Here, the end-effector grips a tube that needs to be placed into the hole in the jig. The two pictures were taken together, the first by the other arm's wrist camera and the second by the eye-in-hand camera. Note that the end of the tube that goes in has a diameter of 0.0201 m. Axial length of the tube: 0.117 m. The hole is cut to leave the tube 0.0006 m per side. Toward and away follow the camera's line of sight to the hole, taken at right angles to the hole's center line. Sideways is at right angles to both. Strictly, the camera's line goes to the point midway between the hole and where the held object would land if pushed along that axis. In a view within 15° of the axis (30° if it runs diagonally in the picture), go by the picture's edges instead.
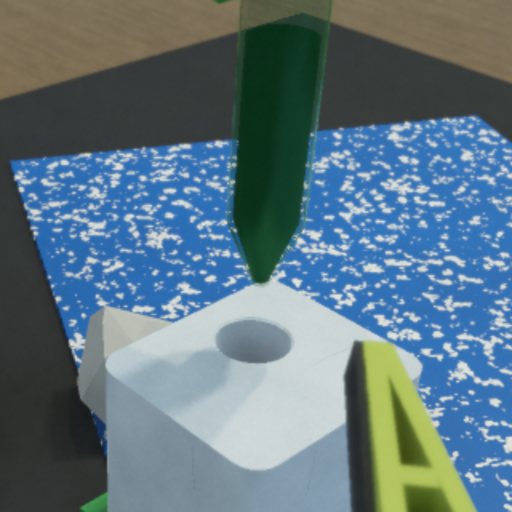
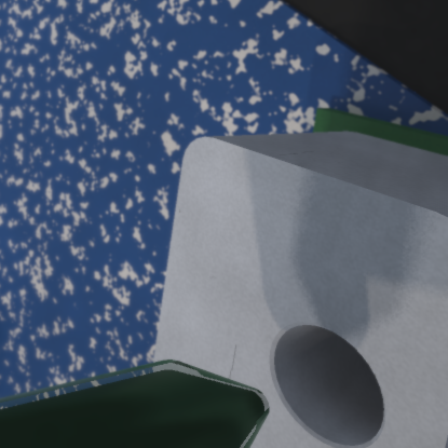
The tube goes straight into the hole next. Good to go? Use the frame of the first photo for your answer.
Yes. It's lined up and straight, so guide it straight in.
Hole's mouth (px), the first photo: x=253, y=339
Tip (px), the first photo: x=260, y=281
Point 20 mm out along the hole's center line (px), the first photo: x=259, y=277
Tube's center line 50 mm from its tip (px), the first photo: x=277, y=99
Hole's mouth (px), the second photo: x=322, y=383
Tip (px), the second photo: x=256, y=402
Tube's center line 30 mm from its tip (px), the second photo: x=134, y=438
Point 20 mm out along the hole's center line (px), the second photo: x=254, y=404
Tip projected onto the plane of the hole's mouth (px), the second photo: x=320, y=383
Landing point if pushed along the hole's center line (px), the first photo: x=254, y=339
